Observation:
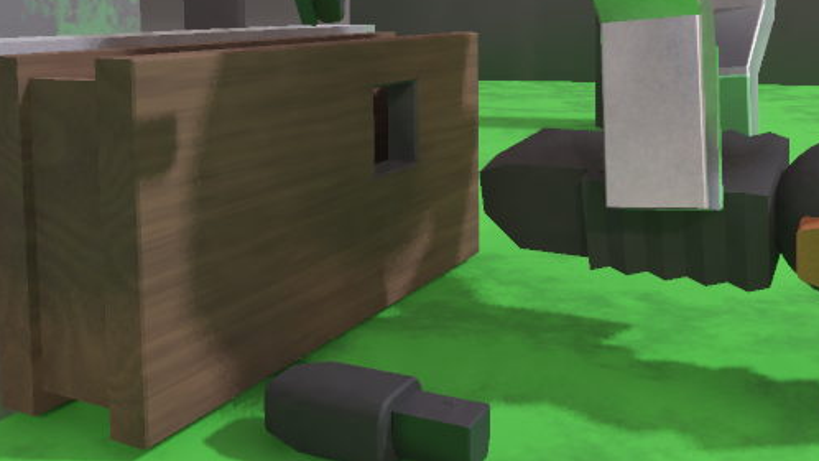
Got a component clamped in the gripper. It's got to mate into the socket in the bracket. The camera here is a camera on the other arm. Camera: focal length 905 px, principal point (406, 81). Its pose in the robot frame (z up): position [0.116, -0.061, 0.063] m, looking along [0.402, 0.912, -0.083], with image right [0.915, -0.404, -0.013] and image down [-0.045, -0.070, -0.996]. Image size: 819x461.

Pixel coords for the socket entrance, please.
(397, 127)

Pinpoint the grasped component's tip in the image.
(490, 182)

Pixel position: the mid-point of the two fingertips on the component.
(692, 213)

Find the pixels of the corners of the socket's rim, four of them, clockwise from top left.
(374, 88), (416, 81), (417, 162), (376, 176)

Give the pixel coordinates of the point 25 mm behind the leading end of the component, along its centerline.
(611, 194)

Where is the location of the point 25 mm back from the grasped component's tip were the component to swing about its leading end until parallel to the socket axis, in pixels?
(612, 193)

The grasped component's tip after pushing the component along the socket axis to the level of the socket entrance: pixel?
(393, 174)

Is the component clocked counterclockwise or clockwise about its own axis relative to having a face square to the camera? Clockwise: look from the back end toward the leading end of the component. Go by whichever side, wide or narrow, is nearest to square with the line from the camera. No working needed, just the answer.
counterclockwise

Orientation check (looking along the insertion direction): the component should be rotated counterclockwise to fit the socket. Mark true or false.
False

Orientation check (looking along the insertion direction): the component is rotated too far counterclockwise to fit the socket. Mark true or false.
True

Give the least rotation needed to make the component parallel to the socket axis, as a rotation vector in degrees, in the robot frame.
[0, 0, 2]

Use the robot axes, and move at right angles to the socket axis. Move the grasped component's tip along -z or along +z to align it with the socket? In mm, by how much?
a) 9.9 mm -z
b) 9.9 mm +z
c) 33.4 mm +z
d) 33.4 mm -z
b

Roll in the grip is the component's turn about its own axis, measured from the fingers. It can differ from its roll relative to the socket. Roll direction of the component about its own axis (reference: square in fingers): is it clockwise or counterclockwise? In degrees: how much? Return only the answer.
28° counterclockwise

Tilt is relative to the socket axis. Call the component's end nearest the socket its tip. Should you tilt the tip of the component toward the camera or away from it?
toward

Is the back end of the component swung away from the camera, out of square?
No

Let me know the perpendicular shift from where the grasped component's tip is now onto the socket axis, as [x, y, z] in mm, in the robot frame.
[1.5, 1.2, 9.9]

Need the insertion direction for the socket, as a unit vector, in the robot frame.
[-0.61, 0.79, 0.00]
